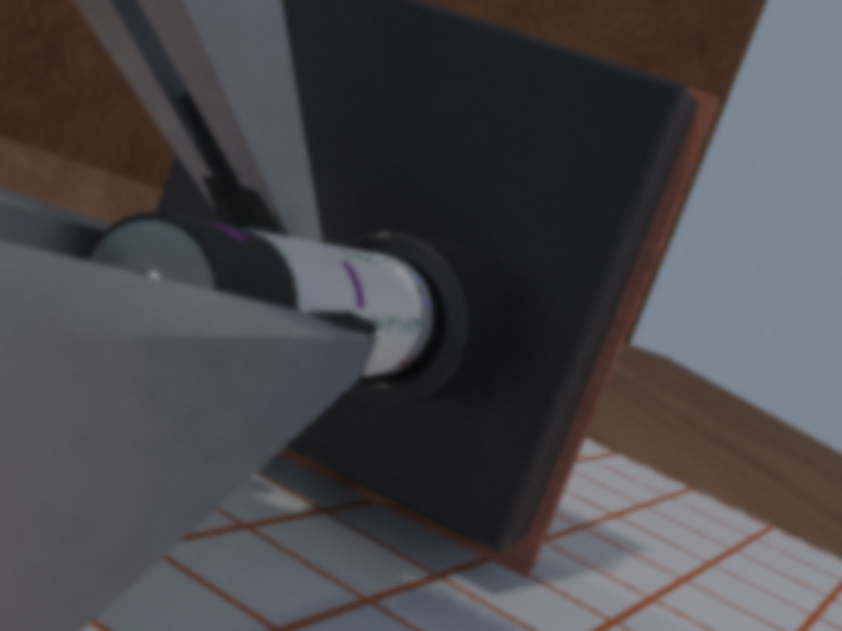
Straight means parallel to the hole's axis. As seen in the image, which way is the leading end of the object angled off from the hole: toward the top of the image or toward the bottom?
bottom
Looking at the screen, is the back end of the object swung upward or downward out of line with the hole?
upward
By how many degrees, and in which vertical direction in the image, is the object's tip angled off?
2° down
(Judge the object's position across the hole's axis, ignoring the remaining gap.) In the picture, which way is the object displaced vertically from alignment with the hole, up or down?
Up
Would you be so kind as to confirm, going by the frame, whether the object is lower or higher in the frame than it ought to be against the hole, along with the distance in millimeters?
Higher, 1 mm
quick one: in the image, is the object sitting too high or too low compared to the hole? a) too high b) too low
a
